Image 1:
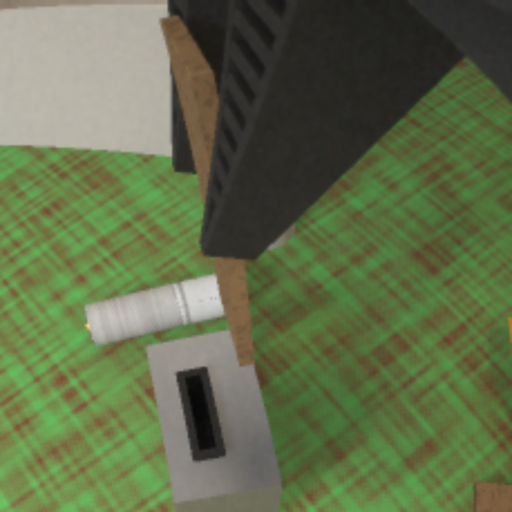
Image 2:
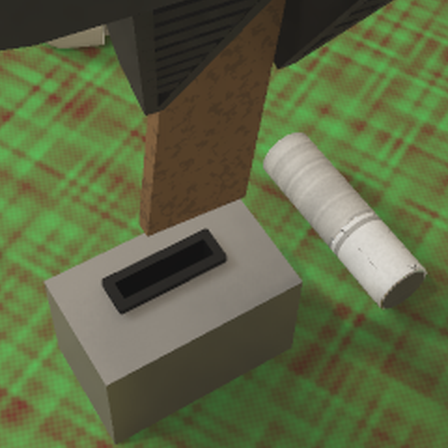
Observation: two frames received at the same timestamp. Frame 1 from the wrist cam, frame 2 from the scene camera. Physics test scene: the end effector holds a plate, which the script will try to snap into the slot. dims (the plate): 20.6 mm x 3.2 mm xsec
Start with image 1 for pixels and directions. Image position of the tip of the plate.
[236, 329]

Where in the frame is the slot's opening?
[200, 411]

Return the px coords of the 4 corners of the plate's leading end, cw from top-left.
[219, 296], [233, 293], [254, 364], [239, 367]

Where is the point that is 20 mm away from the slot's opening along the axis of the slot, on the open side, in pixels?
[193, 373]

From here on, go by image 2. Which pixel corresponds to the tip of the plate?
[192, 210]

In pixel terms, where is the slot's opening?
[164, 268]

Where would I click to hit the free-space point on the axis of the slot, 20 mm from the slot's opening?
[162, 215]

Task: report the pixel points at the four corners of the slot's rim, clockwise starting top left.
[114, 282], [203, 238], [214, 253], [124, 298]

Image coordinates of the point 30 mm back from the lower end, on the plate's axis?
[210, 92]

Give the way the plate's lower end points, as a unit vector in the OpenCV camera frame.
[-0.13, 0.62, 0.77]

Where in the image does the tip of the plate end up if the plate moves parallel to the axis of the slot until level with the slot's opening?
[193, 306]

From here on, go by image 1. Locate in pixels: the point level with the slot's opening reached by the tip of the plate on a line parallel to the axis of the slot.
[241, 402]

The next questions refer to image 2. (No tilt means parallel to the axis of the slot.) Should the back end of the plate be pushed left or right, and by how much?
Left, 5.4°

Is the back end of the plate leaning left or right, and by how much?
Right, 5.4°

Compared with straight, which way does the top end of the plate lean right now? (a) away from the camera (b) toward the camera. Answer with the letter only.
a

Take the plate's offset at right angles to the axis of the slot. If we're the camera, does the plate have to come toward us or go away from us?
away from us

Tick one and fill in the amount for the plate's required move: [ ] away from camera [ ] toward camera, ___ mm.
Away from camera, 10 mm

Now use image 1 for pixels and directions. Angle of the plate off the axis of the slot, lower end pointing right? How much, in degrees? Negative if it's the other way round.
1.3

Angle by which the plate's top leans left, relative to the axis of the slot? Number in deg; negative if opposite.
1.3
